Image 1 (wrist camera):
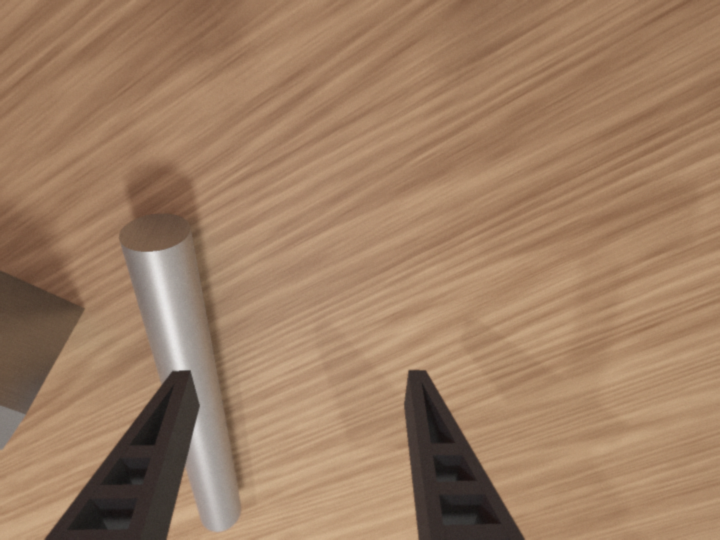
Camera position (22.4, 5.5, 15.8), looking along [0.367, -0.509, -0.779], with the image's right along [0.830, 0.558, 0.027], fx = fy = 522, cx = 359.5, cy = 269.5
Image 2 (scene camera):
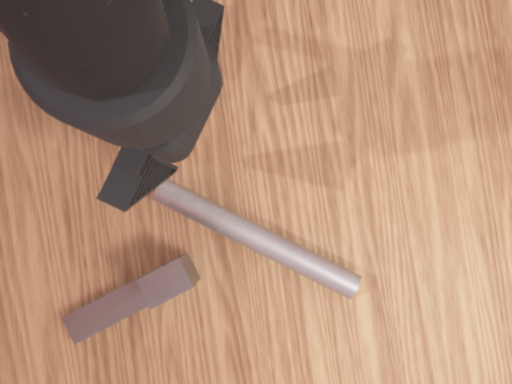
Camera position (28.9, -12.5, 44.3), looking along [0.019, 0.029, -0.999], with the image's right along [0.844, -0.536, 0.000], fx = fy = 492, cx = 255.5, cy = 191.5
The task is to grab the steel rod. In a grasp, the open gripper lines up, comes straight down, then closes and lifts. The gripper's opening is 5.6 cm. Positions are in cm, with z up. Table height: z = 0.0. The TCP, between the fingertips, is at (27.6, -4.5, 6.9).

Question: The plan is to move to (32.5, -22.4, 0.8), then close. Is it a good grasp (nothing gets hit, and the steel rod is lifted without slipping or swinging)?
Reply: No.

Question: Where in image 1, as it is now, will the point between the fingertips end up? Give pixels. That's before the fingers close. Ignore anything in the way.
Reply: (225, 502)
